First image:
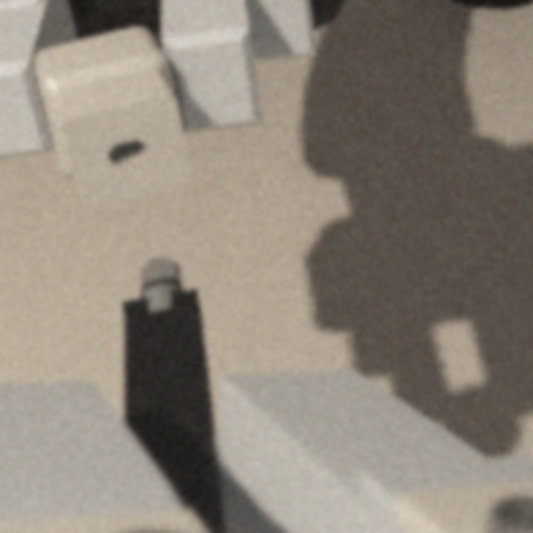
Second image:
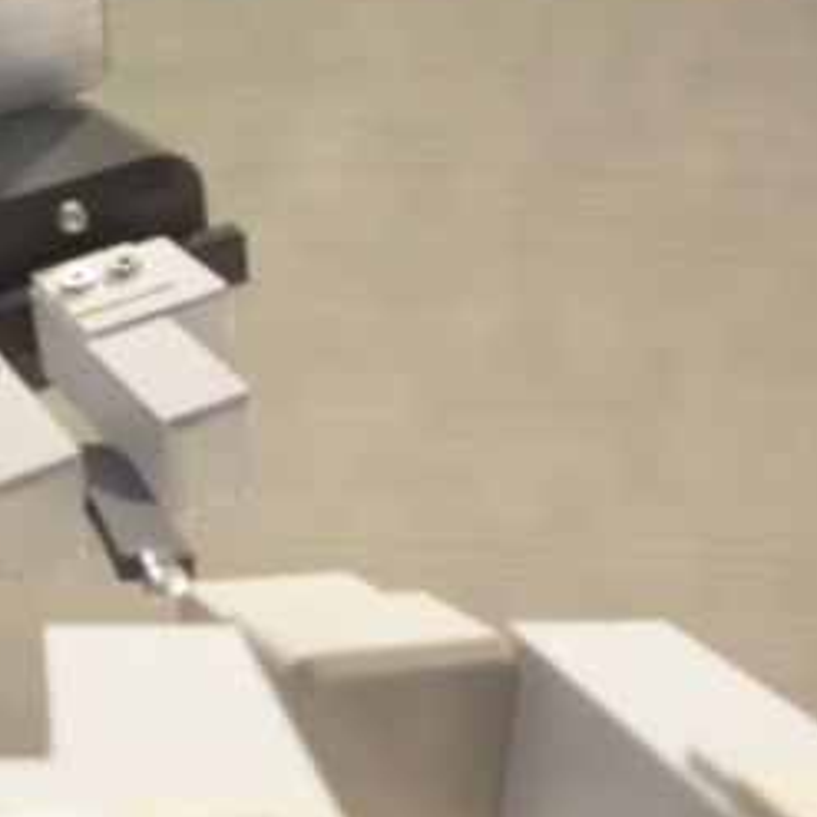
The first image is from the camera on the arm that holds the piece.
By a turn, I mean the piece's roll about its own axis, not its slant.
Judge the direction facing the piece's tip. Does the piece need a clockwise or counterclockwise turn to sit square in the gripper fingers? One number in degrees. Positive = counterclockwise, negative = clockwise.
18
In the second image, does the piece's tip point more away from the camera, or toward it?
Toward
